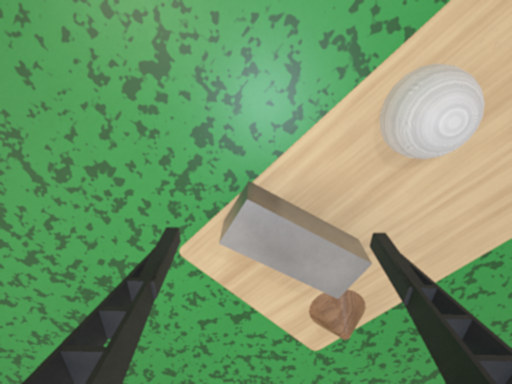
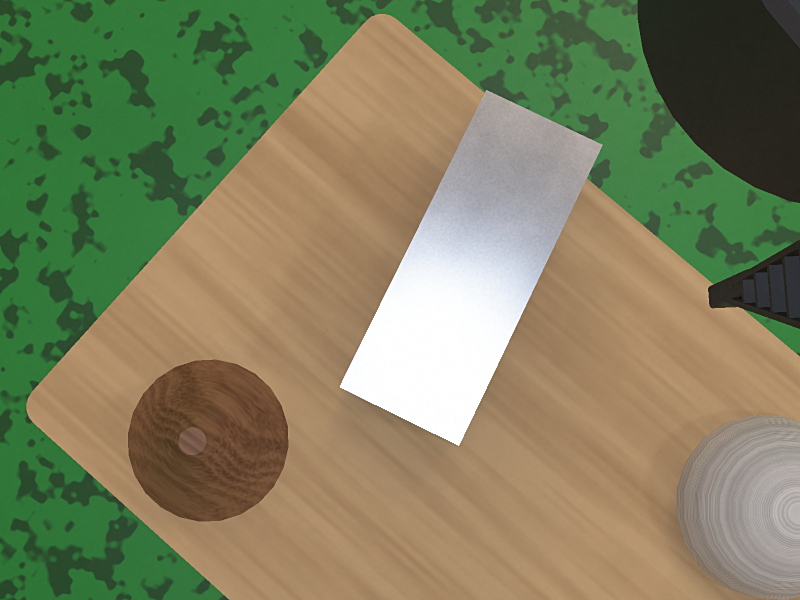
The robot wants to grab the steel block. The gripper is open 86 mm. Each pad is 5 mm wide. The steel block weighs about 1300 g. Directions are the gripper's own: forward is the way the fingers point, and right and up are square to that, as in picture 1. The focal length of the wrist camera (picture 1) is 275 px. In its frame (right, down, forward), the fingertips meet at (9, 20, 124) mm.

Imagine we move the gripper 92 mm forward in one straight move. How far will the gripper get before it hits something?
All the way

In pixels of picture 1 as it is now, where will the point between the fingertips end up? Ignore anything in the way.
(268, 165)
